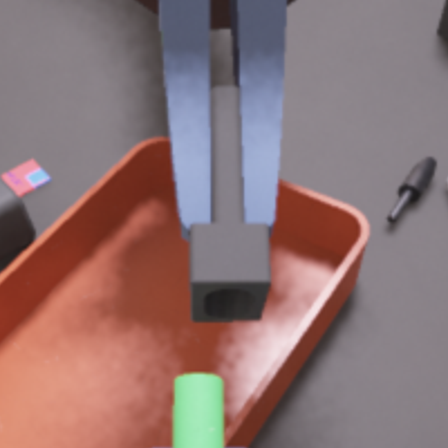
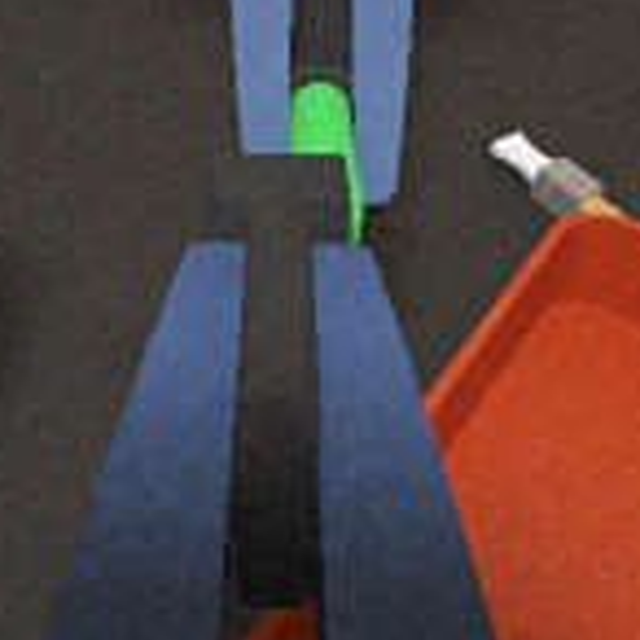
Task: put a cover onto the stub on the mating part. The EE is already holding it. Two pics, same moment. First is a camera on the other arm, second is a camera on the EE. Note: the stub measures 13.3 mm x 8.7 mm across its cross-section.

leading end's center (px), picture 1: [228, 304]
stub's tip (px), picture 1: [198, 384]
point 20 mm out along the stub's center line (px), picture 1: [198, 286]
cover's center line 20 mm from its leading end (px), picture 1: [225, 210]
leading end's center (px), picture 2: [277, 232]
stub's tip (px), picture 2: [324, 214]
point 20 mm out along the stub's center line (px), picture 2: [330, 303]
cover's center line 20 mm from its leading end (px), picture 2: [277, 336]
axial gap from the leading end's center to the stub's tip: 14.1 mm
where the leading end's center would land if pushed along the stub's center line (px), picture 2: [279, 175]
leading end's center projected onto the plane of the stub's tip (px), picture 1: [229, 377]

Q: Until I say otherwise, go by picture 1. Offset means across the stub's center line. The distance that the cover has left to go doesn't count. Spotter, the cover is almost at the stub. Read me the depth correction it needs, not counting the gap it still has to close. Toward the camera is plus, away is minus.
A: -4.8 mm

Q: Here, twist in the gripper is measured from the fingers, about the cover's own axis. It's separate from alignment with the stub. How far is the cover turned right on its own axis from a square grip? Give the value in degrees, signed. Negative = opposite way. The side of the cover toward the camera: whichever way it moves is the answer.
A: 0

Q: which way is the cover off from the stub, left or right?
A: right

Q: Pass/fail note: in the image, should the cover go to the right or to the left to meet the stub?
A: To the left
